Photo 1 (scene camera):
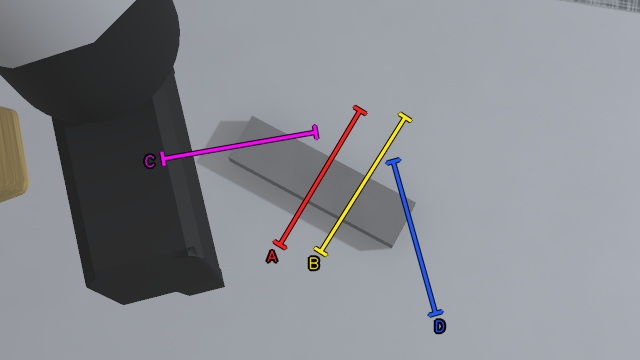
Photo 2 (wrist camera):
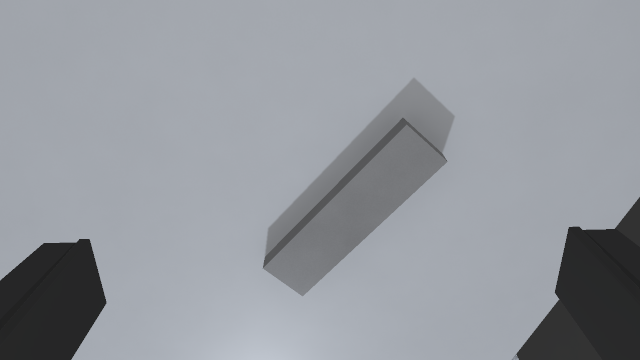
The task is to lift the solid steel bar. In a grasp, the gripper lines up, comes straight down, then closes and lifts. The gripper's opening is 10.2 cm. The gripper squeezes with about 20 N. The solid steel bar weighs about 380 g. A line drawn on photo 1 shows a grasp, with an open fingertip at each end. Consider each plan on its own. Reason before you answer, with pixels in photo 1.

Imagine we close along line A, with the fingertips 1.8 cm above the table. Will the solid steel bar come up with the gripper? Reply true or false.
Open fingertips: (279, 244) and (360, 110)
Way in: clear.
Between the pads: nothing. They close 0.5 cm short of it.
Answer: false

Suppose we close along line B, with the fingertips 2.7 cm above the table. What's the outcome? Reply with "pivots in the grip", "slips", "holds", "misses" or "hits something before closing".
Open fingertips: (320, 251) and (405, 117)
Way in: clear.
Between the pads: nothing. They close 1.4 cm short of it.
Answer: misses
